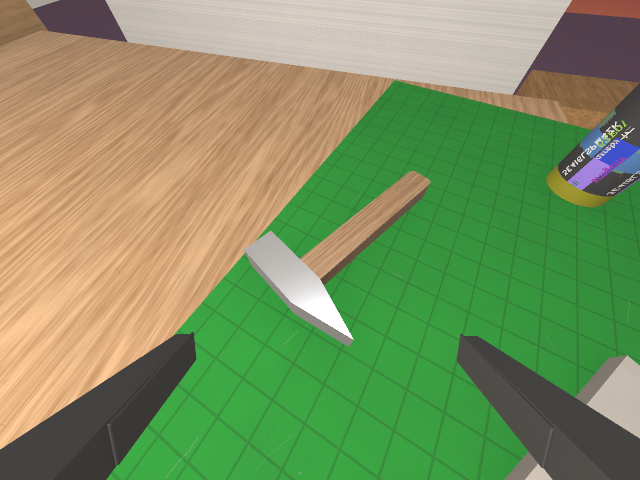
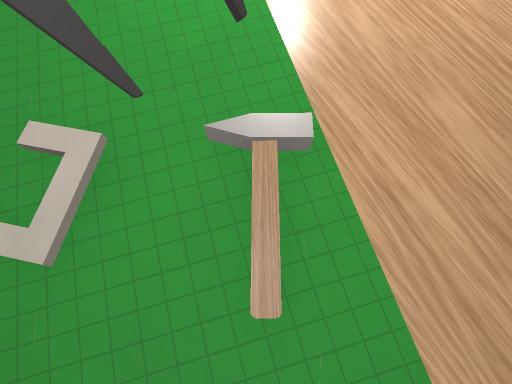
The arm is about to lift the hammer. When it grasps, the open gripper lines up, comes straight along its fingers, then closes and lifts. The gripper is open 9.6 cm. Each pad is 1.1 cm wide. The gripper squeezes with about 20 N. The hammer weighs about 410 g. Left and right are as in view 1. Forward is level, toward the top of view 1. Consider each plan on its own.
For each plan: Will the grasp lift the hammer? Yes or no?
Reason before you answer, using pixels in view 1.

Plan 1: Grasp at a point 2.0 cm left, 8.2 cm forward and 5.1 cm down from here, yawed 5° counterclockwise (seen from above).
Open fingertips: (227, 242) and (360, 233)
Their height above the table: 3.1 cm
Way in: clear.
Between the pads: nothing. They close 0.3 cm to the side of it.
Answer: No

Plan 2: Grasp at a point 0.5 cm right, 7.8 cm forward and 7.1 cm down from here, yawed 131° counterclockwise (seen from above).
Open fingertips: (292, 219) and (374, 301)
Their height above the table: 1.1 cm
Way in: clear.
The fingers overlap it by 1.6 cm from their tips.
Width at the pads: 2.2 cm
Once gripped, the pads press on it head-on.
Weight: about 410 g
Center of mass: (300, 275)
The pads can hold that.
Answer: Yes

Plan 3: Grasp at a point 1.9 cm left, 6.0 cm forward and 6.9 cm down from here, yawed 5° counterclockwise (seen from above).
Open fingertips: (231, 281) and (361, 271)
Their height above the table: 1.3 cm
Way in: clear.
The fingers overlap it by 2.3 cm from their tips.
Width at the pads: 5.2 cm
Once gripped, the pads press on it about 10° from head-on.
Weight: about 410 g
Center of mass: (300, 275)
The pads can hold that.
Answer: Yes

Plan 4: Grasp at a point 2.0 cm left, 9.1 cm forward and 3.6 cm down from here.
Open fingertips: (225, 214) and (363, 215)
Their height above the table: 4.6 cm
Way in: clear.
Between the pads: nothing. They close 2.5 cm to the side of it.
Answer: No
